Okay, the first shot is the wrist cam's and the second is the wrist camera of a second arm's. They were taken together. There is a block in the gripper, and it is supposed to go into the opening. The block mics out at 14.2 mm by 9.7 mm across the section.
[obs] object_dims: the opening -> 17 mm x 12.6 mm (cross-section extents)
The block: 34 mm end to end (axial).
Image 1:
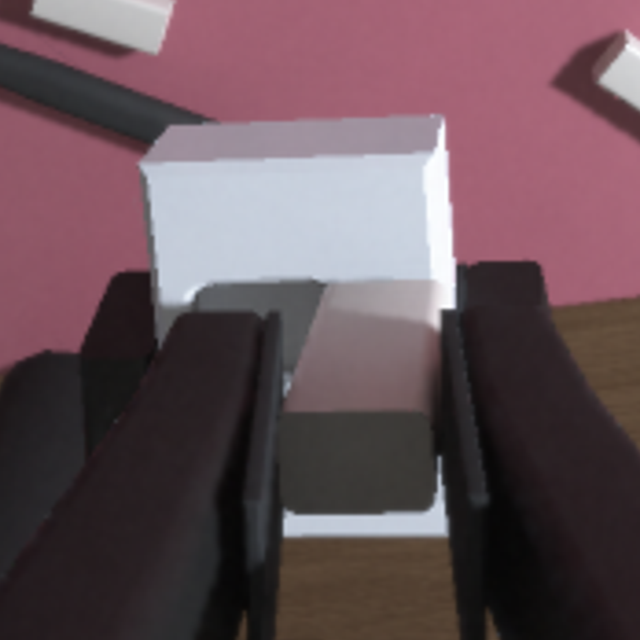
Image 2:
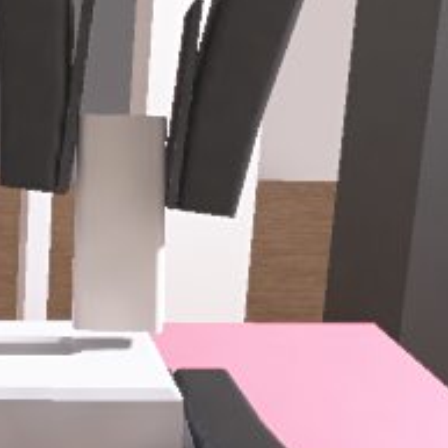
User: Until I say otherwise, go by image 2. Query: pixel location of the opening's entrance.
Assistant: (22, 345)
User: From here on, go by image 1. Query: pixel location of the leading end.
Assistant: (386, 322)
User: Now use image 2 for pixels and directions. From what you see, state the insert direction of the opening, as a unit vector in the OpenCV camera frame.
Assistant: [-0.01, 1.00, -0.01]
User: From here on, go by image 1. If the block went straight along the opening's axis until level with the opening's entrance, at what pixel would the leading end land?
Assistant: (388, 313)
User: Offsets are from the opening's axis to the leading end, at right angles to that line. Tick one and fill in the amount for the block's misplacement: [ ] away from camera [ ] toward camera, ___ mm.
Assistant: Toward camera, 7.8 mm
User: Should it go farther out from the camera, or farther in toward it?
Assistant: Farther out from the camera, 7.8 mm.
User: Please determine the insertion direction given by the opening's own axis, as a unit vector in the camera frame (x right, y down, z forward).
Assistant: [0.12, -0.18, 0.98]
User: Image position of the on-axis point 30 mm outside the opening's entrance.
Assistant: (205, 476)
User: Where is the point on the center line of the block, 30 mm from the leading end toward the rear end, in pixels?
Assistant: (359, 442)
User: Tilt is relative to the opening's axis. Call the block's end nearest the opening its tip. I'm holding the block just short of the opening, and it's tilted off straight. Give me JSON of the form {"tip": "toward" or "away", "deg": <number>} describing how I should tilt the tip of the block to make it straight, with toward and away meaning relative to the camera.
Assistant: {"tip": "toward", "deg": 4}
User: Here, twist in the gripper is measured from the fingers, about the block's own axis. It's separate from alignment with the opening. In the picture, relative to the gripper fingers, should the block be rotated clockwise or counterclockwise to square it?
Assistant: It should be rotated clockwise.
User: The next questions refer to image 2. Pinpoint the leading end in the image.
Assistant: (116, 328)
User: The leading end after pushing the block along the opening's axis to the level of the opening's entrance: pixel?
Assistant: (116, 342)
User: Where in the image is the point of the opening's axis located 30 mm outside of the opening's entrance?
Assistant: (24, 155)
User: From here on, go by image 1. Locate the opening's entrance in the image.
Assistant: (262, 337)
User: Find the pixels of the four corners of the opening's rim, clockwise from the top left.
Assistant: (185, 287), (330, 284), (339, 386), (196, 388)
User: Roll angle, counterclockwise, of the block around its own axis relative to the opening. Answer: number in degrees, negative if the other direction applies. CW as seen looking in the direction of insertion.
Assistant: 0
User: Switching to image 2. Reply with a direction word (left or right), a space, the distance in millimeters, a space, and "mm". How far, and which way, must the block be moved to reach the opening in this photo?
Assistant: left 14.9 mm
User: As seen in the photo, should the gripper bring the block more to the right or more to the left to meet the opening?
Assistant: It should bring it more to the left.
